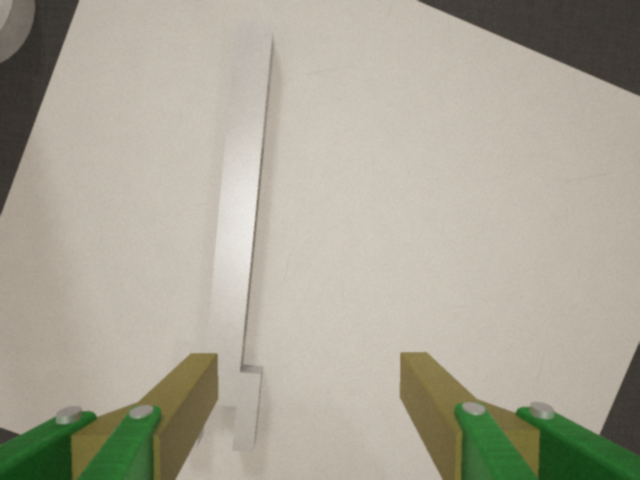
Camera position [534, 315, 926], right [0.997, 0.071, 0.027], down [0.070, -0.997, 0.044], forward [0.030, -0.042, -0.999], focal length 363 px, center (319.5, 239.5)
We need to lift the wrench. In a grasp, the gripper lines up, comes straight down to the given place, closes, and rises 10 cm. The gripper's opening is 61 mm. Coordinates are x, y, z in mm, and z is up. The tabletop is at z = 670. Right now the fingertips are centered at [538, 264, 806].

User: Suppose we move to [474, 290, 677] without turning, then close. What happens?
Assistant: It's held firmly, and lifts cleanly.

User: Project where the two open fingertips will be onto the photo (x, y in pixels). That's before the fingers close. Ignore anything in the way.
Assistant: [174, 253] and [264, 253]

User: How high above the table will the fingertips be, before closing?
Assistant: 7 mm

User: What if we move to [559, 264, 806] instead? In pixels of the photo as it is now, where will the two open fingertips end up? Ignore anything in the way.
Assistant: [282, 380] and [462, 379]
